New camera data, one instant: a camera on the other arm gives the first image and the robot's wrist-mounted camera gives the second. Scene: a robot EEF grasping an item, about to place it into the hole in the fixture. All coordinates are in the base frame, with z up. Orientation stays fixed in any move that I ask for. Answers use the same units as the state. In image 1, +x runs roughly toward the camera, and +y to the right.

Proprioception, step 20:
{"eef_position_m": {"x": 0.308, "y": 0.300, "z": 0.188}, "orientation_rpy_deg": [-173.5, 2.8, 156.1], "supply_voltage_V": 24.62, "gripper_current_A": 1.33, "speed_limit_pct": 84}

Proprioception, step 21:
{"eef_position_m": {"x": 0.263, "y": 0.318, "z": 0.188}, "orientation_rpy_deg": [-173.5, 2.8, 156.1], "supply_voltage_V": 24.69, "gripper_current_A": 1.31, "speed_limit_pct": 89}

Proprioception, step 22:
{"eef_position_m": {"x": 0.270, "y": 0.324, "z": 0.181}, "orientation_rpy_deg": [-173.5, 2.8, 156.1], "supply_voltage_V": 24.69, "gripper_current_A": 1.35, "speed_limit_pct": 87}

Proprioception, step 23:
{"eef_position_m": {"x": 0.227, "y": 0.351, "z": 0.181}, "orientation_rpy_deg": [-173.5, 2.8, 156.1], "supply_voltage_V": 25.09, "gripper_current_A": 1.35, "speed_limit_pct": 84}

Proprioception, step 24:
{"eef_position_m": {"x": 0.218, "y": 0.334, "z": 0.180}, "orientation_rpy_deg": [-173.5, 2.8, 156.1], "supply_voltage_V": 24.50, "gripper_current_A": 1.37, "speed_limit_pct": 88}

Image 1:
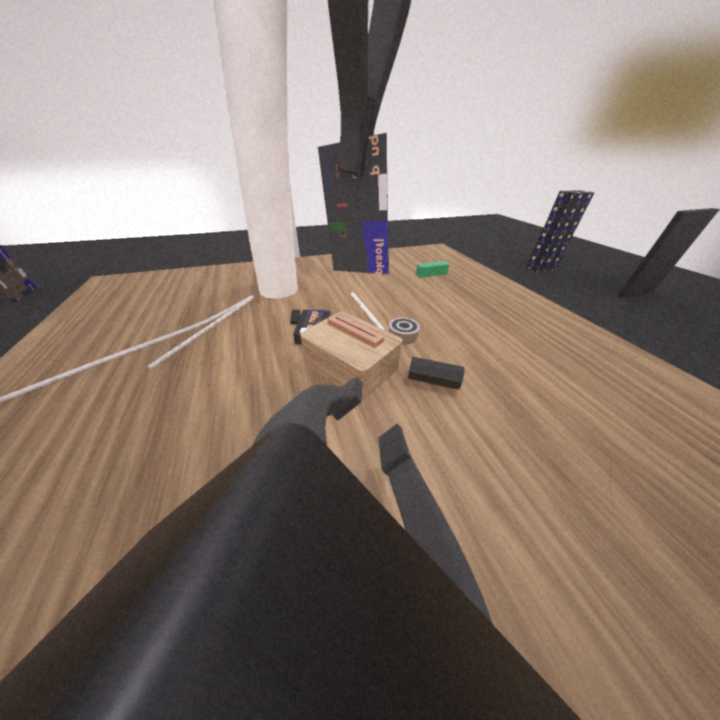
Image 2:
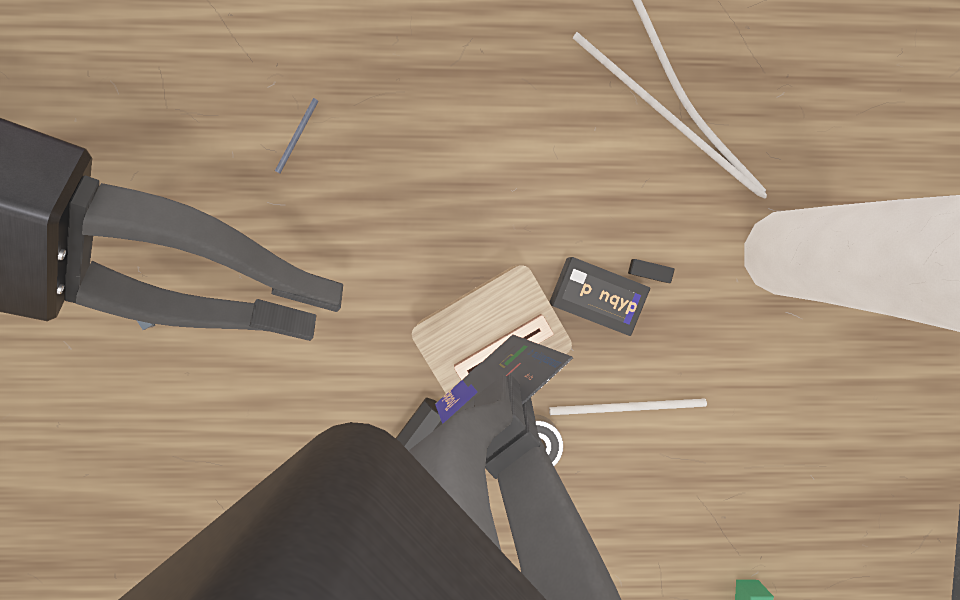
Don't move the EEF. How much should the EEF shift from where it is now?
{"x": 0.000, "y": 0.000, "z": 0.000}
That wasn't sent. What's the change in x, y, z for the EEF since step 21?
{"x": -0.045, "y": 0.016, "z": -0.008}
